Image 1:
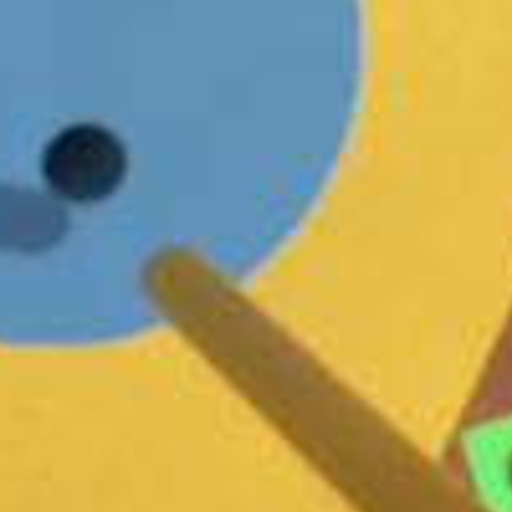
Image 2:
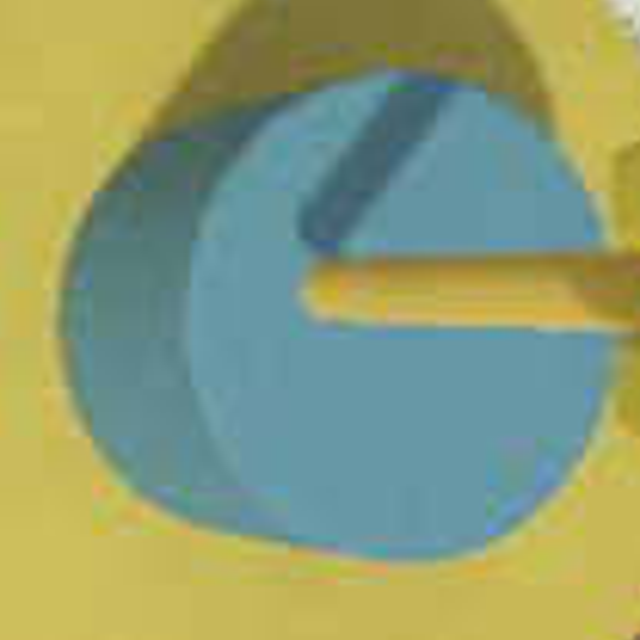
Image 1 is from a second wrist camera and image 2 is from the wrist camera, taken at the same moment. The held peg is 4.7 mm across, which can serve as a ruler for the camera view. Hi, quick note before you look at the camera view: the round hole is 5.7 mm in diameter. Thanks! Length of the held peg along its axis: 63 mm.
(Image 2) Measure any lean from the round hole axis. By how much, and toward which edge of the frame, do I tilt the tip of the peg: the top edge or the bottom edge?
2° toward the bottom edge
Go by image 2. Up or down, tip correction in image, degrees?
Down 2°
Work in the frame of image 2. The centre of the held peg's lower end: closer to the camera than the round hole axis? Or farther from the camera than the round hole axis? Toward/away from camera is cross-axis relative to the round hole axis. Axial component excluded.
closer
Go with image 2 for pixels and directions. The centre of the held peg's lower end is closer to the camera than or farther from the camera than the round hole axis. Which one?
closer
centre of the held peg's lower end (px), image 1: (173, 277)
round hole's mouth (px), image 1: (83, 164)
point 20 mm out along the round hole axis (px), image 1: (172, 258)
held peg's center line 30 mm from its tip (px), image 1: (362, 456)
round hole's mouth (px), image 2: (344, 286)
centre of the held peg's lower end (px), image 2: (327, 289)
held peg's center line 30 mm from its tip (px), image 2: (547, 289)
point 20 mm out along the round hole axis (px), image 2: (472, 277)
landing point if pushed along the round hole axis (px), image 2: (274, 292)
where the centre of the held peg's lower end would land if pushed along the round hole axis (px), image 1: (133, 234)
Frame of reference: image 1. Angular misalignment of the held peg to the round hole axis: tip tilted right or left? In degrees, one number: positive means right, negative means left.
-1
